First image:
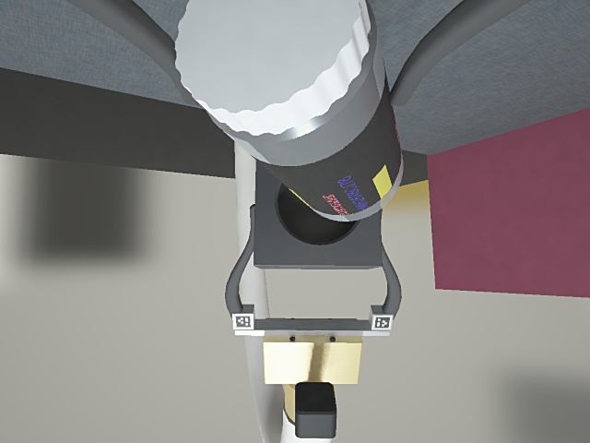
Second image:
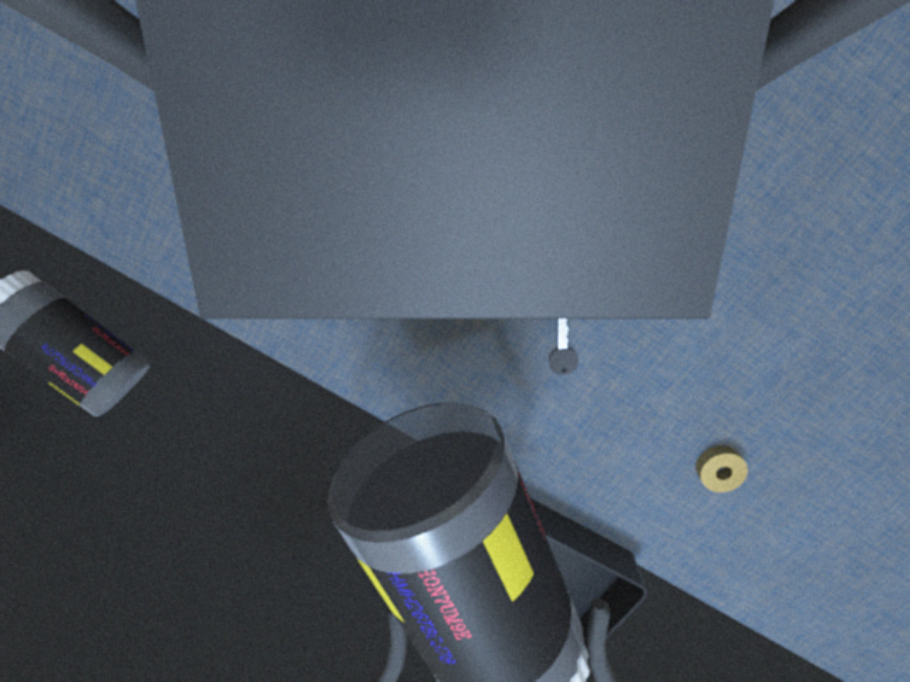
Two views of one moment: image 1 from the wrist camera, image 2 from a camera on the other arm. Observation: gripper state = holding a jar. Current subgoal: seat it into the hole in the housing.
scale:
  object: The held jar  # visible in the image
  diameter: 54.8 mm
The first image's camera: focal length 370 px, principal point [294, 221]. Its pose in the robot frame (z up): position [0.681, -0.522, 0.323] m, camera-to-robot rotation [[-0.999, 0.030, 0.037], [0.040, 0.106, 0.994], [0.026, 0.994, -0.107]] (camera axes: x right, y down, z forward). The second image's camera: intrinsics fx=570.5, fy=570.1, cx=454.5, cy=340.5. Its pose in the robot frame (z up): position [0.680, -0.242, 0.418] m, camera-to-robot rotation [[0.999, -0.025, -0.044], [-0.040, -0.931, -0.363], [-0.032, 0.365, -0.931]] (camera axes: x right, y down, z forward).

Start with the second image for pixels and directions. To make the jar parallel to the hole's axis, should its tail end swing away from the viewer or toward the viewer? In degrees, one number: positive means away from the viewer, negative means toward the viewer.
-4

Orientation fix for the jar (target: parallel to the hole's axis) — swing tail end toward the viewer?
yes

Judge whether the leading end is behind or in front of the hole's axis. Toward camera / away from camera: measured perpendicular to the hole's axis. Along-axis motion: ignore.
behind

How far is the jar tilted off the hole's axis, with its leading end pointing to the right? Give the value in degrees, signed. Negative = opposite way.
-20

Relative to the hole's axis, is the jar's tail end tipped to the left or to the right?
right

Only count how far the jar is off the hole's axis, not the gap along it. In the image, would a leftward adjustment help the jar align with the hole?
No
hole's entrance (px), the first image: [319, 200]
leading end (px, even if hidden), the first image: [348, 171]
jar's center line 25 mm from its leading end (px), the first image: [337, 151]
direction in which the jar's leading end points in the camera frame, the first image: [0.34, 0.23, 0.91]
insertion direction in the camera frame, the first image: [0.00, 0.16, 0.99]
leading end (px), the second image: [412, 459]
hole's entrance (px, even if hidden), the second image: [449, 248]
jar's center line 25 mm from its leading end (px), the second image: [442, 517]
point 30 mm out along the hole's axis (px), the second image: [449, 359]
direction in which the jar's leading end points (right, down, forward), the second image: [-0.34, -0.82, -0.46]
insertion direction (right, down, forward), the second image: [0.00, -0.91, -0.42]
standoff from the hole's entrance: 62.9 mm
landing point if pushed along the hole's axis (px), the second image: [403, 246]
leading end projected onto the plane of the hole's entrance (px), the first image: [335, 198]
